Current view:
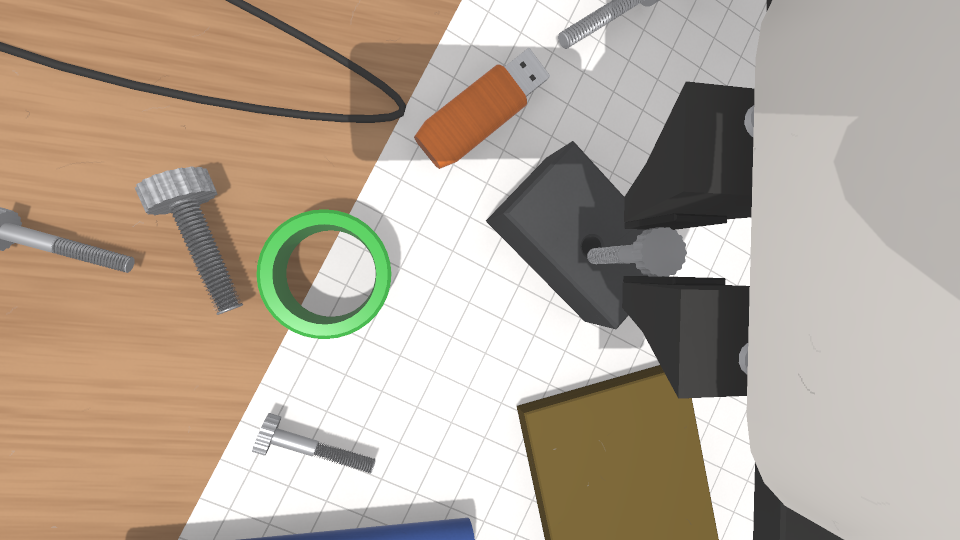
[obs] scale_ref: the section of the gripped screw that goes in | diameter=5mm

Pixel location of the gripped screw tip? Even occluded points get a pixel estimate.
(594, 256)
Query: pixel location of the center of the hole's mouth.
(592, 246)
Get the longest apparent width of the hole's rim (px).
21 px
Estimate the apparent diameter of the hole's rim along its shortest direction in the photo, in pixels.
20 px
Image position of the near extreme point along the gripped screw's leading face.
(587, 256)
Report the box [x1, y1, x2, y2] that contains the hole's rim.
[582, 236, 602, 257]
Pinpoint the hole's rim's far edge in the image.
(602, 245)
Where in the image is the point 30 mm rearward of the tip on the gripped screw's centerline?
(648, 252)
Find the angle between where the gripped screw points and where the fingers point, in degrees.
0°
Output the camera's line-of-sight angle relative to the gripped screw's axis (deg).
26°
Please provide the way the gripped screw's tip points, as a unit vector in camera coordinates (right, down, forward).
[-0.20, -0.01, 0.98]
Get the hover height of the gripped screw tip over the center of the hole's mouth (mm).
2 mm
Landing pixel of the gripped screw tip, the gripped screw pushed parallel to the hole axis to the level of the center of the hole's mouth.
(591, 256)
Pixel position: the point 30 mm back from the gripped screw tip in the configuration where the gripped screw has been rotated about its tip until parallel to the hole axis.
(648, 253)
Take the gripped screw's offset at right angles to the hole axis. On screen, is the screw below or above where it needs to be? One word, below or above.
below
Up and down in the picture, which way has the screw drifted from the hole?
Down
